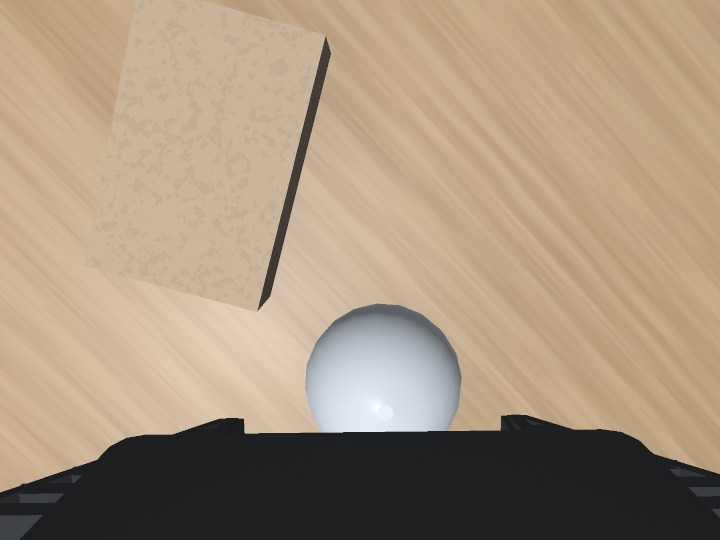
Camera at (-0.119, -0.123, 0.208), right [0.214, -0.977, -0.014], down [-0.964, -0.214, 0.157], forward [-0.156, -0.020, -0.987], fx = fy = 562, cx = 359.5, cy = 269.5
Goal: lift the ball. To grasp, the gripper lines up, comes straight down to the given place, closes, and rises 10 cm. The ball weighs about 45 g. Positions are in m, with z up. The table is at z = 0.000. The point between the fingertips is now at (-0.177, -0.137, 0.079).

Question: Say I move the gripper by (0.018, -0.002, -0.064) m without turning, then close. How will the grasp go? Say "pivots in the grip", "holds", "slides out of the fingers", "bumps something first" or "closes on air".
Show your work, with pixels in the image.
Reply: Open fingertips: (299, 304) and (476, 301)
Their height above the table: 0.016 m
Way in: clear.
The fingers overlap it by 0.026 m from their tips.
They meet a corner or a slope.
That's too steep for friction to hold.
Answer: slides out of the fingers
